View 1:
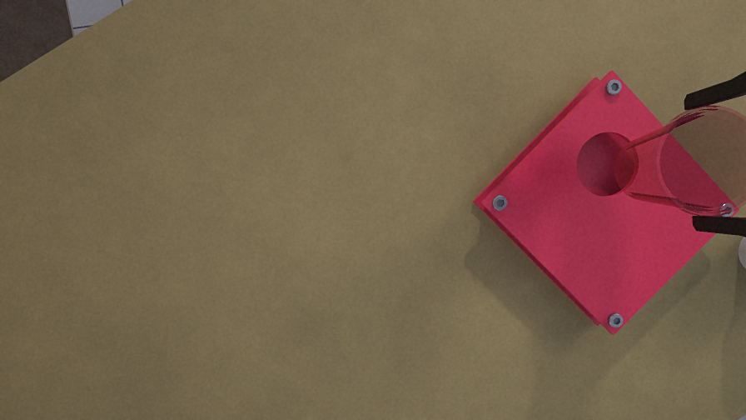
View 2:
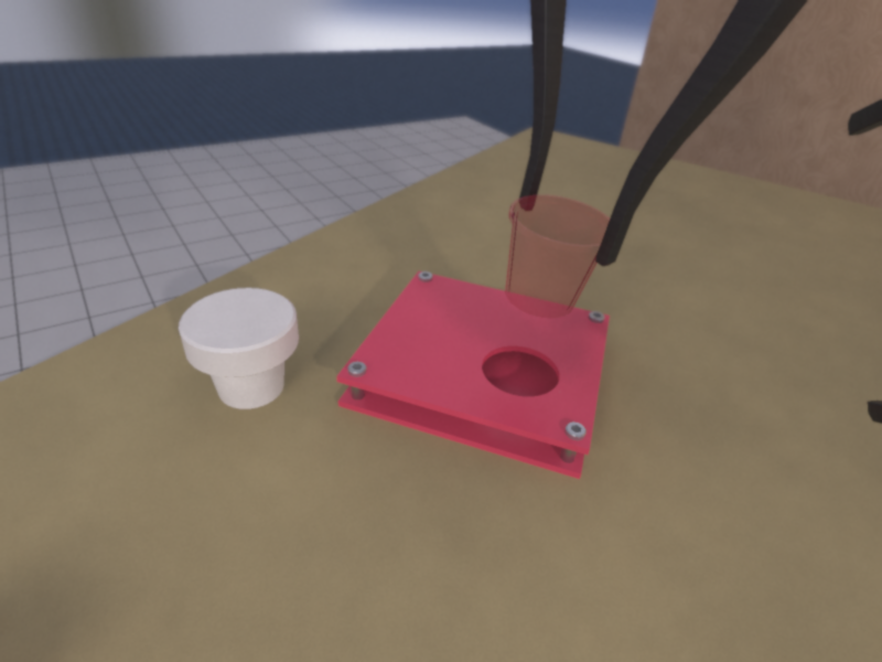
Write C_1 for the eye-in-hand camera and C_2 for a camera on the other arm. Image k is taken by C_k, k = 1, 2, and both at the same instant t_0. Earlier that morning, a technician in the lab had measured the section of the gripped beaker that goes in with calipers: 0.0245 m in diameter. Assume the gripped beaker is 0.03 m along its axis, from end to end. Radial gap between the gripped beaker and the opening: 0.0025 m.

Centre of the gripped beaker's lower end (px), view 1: (645, 169)
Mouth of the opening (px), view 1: (607, 164)
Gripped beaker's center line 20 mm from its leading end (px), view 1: (685, 164)
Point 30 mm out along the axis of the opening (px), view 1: (655, 162)
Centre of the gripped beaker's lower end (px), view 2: (539, 296)
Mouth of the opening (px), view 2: (520, 369)
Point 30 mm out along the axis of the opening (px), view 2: (534, 303)
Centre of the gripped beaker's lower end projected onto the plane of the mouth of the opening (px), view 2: (525, 363)
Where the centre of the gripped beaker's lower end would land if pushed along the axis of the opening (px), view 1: (598, 170)
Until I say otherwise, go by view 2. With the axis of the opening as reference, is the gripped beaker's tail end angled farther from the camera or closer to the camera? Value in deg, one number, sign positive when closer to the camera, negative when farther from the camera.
1
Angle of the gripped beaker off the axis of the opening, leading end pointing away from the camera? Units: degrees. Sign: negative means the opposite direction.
1
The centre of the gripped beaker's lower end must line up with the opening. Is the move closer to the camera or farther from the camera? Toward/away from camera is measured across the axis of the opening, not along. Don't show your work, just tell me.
Closer
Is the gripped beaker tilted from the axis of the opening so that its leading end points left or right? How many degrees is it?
4° left
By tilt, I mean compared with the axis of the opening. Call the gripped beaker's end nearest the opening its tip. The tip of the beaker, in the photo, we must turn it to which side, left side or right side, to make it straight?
right
